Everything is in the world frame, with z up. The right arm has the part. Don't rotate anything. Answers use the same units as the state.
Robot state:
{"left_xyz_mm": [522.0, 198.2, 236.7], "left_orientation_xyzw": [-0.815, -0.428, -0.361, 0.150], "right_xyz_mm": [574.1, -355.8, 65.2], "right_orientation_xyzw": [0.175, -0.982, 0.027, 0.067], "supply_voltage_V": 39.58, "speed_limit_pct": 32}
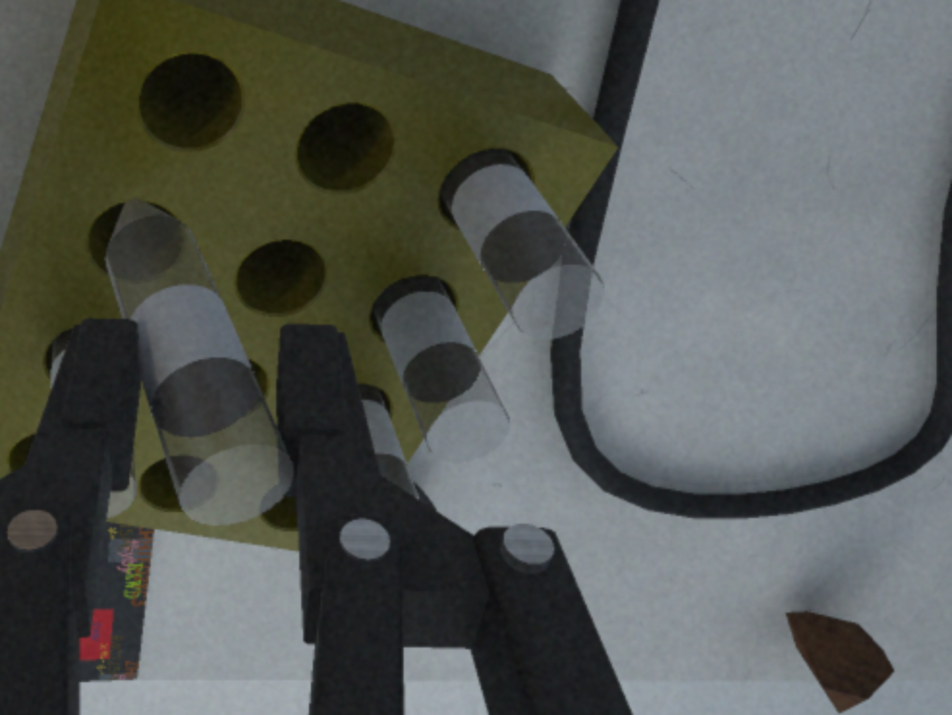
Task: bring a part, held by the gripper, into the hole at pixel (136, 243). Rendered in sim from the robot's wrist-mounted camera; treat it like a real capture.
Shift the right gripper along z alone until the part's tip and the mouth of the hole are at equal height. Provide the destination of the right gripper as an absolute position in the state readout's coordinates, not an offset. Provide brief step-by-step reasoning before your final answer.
Now at [574.1, -355.8, 65.2]
Move by [0.0, 0.0, -5.8]
x: 574.1 + 0.0 = 574.1
y: -355.8 + 0.0 = -355.8
z: 65.2 - 5.8 = 59.4
Answer: [574.1, -355.8, 59.4]

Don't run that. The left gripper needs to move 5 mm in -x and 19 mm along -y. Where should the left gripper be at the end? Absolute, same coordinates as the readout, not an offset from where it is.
[517.0, 179.2, 236.7]
